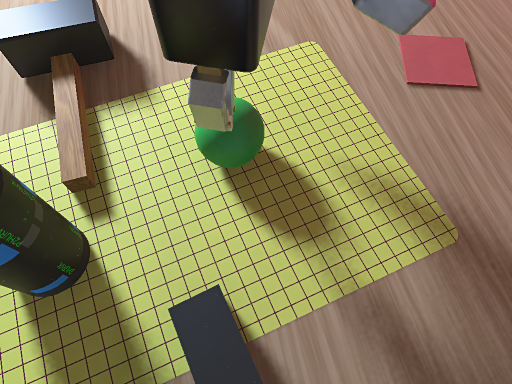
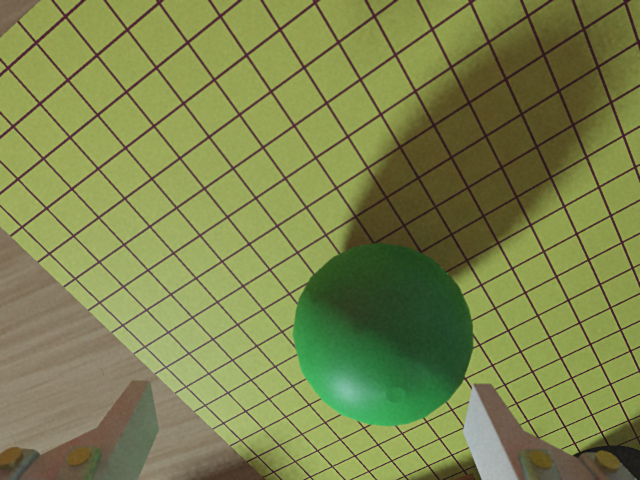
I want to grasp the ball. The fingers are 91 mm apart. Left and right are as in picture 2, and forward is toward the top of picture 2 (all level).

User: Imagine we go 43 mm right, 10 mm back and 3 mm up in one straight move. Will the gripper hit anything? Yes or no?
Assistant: No
